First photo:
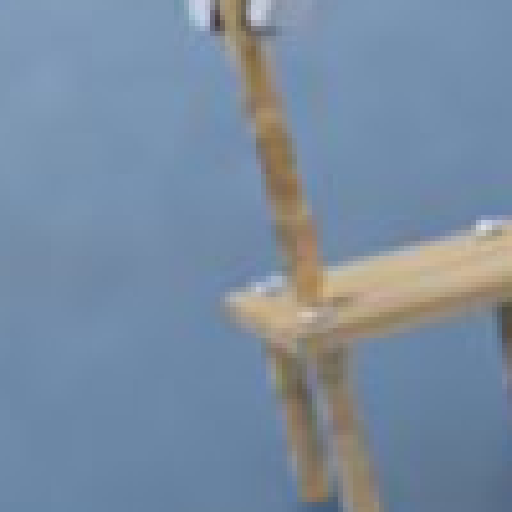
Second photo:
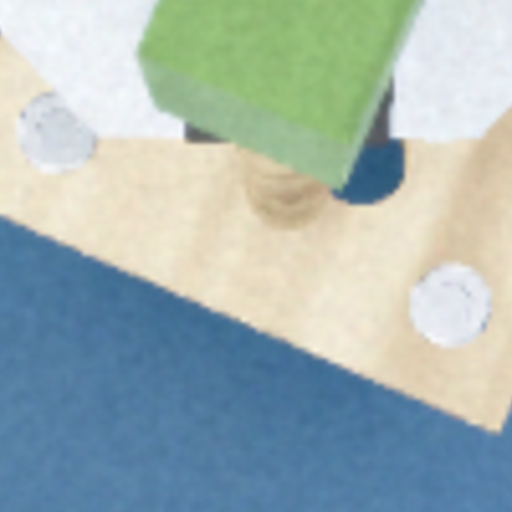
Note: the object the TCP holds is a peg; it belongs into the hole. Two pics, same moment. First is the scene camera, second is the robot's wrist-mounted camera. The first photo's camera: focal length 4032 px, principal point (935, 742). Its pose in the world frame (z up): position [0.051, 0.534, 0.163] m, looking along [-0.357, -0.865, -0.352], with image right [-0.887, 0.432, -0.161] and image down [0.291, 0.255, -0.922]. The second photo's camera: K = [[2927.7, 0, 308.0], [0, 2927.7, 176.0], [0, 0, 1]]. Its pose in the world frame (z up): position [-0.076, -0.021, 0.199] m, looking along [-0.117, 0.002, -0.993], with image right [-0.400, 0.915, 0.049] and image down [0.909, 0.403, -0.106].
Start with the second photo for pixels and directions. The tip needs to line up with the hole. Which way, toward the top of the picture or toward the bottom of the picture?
up
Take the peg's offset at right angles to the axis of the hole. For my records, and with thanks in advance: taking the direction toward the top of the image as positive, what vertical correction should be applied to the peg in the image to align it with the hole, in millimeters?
+1.9 mm
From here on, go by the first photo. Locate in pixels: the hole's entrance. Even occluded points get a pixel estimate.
(341, 301)
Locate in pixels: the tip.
(310, 298)
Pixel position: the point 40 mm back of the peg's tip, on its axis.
(241, 24)
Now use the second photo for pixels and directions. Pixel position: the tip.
(287, 188)
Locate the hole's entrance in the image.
(361, 157)
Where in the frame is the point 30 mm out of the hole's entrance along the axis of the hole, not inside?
(403, 86)
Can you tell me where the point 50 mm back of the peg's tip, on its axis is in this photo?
(288, 62)
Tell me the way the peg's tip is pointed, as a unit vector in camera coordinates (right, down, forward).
[-0.01, 0.11, 0.99]
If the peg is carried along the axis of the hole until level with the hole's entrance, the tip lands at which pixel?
(286, 189)
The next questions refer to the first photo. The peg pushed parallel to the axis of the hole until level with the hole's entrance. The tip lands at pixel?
(312, 303)
